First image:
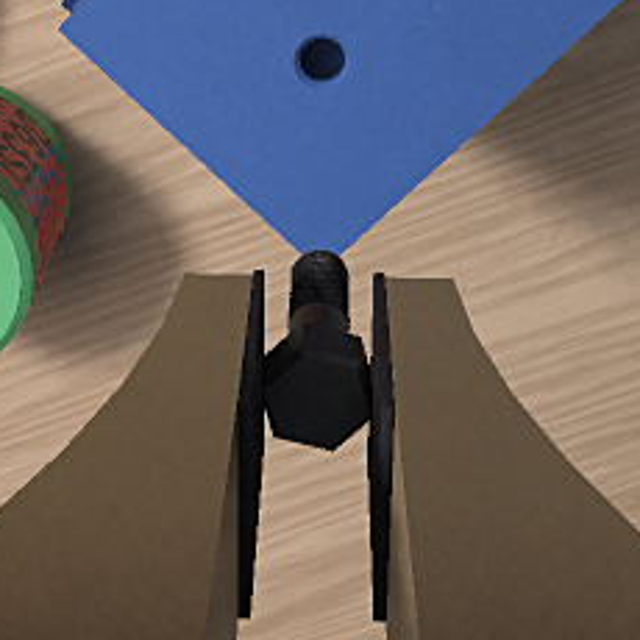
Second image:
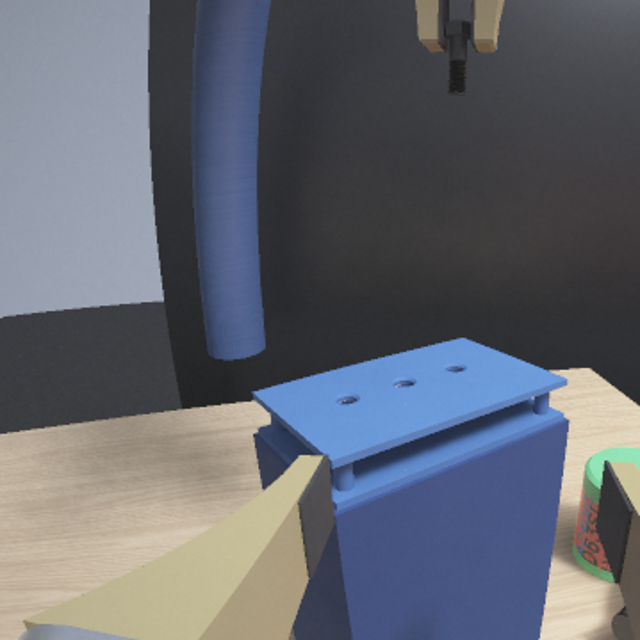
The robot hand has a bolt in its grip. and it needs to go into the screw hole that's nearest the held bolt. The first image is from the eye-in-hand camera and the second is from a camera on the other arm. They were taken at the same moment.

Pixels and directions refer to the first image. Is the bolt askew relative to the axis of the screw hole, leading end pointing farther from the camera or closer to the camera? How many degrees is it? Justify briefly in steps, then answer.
If it were straight, the bolt would be seen about 24° from end-on
It's seen about 25° from end-on
Its tail end leans 25 - 24 = 1° farther from the camera, so its leading end points closer to the camera
Final answer: closer, 1 degree
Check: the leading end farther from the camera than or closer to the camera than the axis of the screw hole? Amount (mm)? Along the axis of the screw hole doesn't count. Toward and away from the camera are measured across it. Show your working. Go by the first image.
The first image: leading end at (319, 274), screw hole at (322, 62)
The second image: leading end at (456, 94), screw hole at (454, 367)
Let g be the gap along the axis, d the offset away from the first image's camera, and s the offset to the right in the first image
s ≈ 0.2 mm
In the first image it looks 18.0 mm out along the axis: 0.28 g + 0.96 d = 18.0
In the second image it looks 77.4 mm out along the axis: 0.93 g + 0.36 d + 0.04 s = 77.4
Solving: g = 85.6 mm, d = -6.2 mm
Final answer: closer, 6.2 mm
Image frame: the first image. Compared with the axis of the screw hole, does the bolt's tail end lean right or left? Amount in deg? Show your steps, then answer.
Leading end at (319, 274)
20 mm back along its center line: (317, 392)
If it were straight, that would be at (317, 388)
The difference has a component of 0.0 px left
At about 13.75 px/mm, that's 0.0 / 13.75 = 0.0 mm
Its tail end leans asin(0.0 / 20) = 0° that way
Final answer: 0 degrees
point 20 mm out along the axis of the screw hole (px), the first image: (321, 106)
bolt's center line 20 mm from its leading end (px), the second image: (458, 28)
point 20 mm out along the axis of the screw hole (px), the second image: (455, 308)
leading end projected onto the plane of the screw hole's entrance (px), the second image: (451, 374)
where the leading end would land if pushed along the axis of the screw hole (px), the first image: (324, 18)
